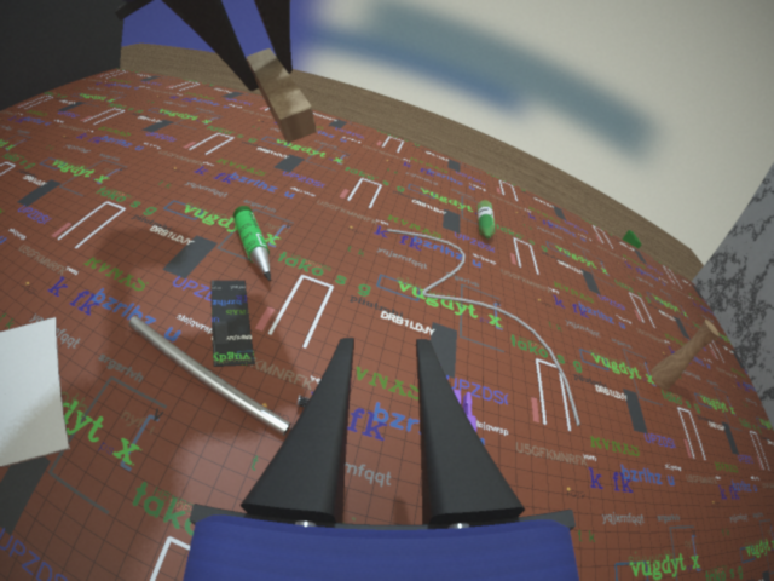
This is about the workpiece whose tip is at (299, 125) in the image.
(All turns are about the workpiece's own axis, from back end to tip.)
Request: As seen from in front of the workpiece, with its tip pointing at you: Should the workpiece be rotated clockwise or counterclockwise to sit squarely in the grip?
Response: Counterclockwise
